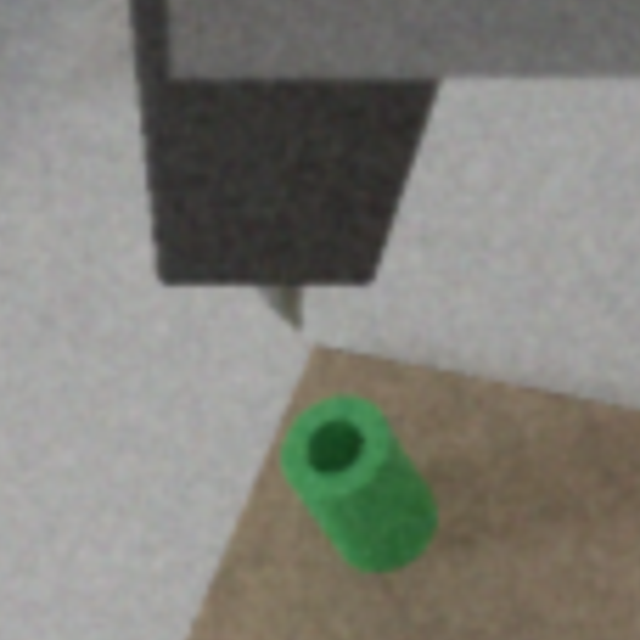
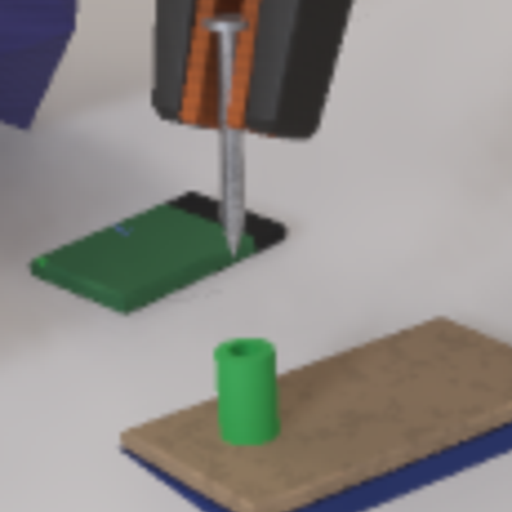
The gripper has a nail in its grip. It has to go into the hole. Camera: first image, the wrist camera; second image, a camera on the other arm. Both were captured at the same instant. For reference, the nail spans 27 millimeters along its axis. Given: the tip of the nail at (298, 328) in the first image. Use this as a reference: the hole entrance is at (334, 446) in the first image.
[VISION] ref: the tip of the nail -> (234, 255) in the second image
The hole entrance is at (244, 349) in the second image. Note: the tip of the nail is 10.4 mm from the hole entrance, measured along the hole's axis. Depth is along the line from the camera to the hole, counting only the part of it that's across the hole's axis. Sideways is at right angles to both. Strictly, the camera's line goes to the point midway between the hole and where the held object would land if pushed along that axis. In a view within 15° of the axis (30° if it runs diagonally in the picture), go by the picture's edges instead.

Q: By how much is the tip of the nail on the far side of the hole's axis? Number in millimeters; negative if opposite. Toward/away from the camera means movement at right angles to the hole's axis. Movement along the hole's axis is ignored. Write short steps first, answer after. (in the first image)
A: The first image: tip at (298, 328), hole at (334, 446)
The second image: tip at (234, 255), hole at (244, 349)
Let g be the gap along the axis, d the offset away from the first image's camera, and s the offset to the right in the first image
s ≈ 2.0 mm
In the first image it looks 6.4 mm out along the axis: 0.57 g + 0.82 d - 0.01 s = 6.4
In the second image it looks 10.4 mm out along the axis: 0.92 g + 0.02 d + 0.39 s = 10.4
Solving: g = 10.4 mm, d = 0.6 mm
Answer: 0.6

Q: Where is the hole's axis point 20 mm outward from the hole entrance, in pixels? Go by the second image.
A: (233, 178)

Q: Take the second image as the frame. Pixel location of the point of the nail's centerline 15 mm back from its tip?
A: (231, 121)

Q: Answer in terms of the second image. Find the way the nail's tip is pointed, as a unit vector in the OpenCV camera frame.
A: [0.02, 0.99, 0.12]

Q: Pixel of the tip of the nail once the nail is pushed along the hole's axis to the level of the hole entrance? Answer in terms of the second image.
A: (239, 342)

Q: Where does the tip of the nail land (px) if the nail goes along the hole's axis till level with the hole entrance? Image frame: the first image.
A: (357, 420)
